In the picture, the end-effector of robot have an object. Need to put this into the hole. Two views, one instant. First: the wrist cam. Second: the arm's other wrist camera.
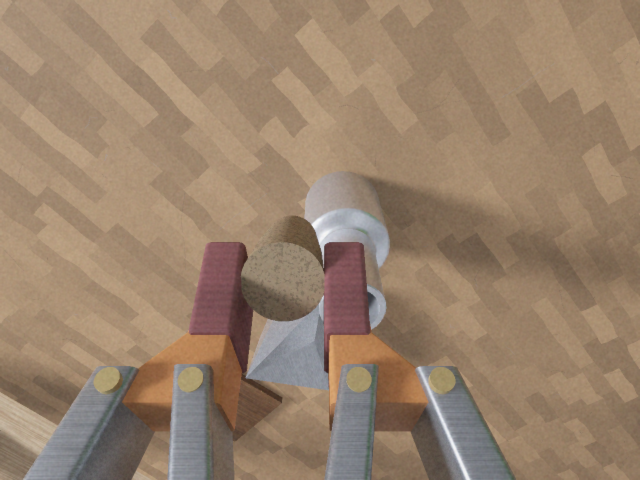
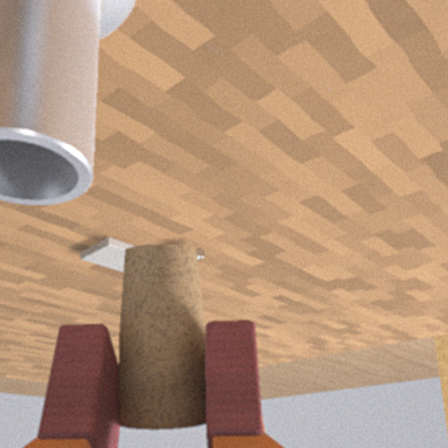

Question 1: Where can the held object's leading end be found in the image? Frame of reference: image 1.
(292, 239)
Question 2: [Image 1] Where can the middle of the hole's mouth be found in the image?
(352, 309)
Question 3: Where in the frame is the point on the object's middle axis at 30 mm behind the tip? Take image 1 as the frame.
(284, 275)
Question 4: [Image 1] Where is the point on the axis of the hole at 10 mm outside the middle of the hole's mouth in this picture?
(354, 330)
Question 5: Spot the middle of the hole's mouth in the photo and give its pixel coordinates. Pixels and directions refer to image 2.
(21, 172)
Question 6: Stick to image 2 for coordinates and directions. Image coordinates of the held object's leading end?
(160, 250)
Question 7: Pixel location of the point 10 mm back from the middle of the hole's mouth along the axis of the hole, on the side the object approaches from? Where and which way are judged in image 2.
(16, 230)
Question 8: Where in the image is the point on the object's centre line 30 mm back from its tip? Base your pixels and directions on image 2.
(163, 397)
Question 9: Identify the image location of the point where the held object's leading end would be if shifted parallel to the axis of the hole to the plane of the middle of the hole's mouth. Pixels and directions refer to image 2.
(160, 241)
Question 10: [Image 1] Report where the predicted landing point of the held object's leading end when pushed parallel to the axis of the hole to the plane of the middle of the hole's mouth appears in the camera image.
(292, 236)
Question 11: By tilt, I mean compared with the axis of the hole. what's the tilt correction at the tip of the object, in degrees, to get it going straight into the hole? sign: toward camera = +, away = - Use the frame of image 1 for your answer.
+13.9°
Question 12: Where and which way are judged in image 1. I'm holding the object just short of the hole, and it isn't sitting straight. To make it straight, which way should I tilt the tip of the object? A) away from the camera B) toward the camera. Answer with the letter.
B
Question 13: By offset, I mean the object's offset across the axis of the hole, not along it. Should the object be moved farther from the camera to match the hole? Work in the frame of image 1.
Yes
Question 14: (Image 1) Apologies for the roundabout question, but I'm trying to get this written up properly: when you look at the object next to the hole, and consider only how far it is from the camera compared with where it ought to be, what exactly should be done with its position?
Move it farther from the camera
